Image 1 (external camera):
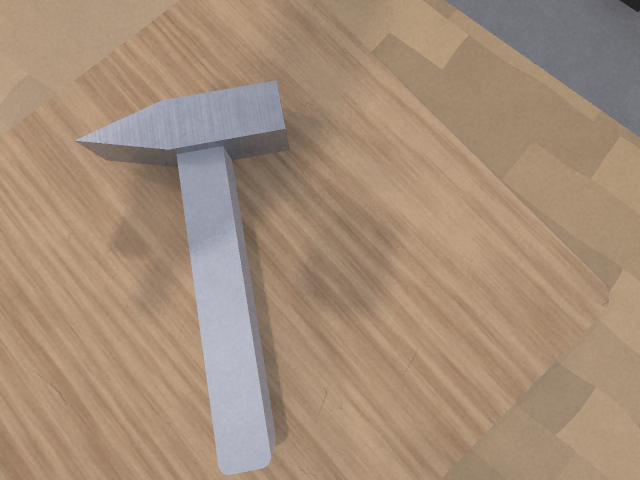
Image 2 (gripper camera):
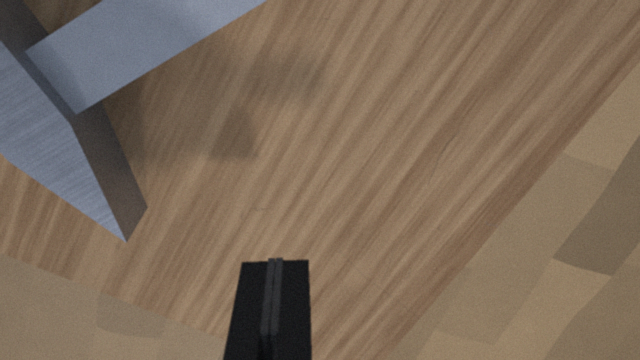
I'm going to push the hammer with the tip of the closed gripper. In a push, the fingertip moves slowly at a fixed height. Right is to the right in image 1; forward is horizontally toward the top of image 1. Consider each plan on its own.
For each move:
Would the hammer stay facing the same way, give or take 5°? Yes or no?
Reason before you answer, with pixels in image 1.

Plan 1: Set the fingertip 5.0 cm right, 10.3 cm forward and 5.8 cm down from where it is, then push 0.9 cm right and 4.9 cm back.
Center of mass: (208, 145)
Path: (183, 76) to (195, 161)
Looking along the push, its line passes 0.8 cm right of the center of mass.
Pushing on the right turns it counterclockwise.
Answer: No

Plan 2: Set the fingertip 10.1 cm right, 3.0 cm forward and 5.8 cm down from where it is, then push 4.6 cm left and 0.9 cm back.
Center of mass: (208, 145)
Path: (275, 206) to (184, 222)
Looking along the push, its line passes 4.0 cm left of the center of mass.
Pushing on the left turns it clockwise.
Answer: No

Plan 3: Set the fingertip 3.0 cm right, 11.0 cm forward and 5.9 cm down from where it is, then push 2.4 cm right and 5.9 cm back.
Center of mass: (208, 145)
Path: (148, 65) to (185, 167)
Looking along the push, its line passes 1.5 cm right of the center of mass.
Pushing on the right turns it counterclockwise.
Answer: No
